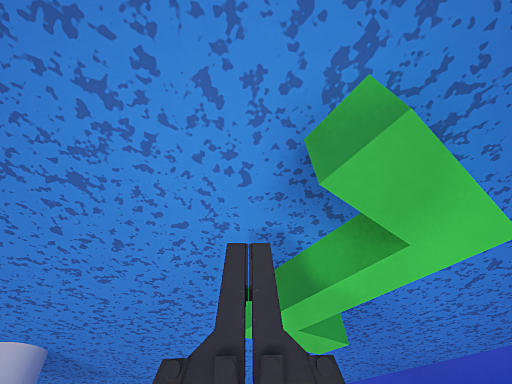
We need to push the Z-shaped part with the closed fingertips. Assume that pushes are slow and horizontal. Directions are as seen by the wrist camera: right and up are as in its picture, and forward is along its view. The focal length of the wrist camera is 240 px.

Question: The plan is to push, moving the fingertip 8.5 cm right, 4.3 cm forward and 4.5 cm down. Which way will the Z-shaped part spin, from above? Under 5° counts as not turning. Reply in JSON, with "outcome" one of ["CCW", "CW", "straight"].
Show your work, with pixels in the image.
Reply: The push goes from [248, 253] to [386, 307].
In the image, it goes mostly right.
The center of mass is at [333, 274]. Projected to the push's height, it's at [337, 287].
The push's line passes through the center of mass.
Pushing right, through the center of mass, slides it with almost no turn.
Answer: {"outcome": "straight"}
